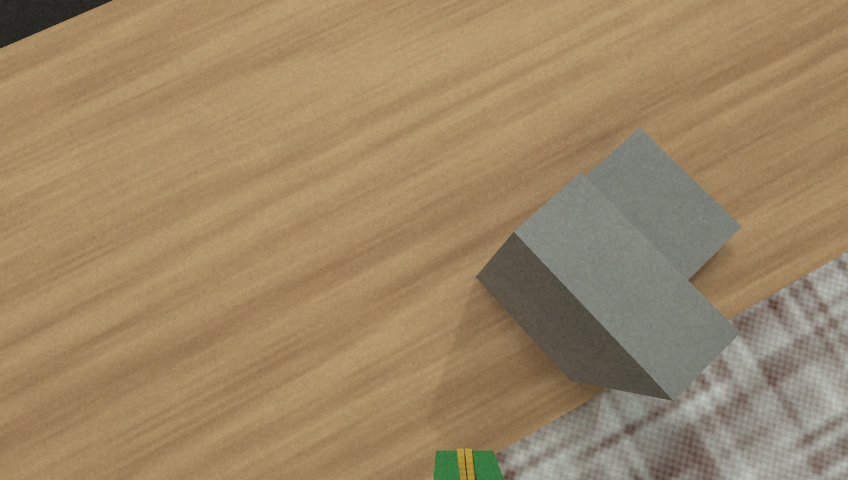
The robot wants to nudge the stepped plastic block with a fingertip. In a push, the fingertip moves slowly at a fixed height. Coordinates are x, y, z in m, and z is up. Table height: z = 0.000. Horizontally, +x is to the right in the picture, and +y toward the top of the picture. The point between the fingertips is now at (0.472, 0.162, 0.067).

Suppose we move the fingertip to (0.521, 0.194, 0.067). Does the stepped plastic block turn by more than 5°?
Yes
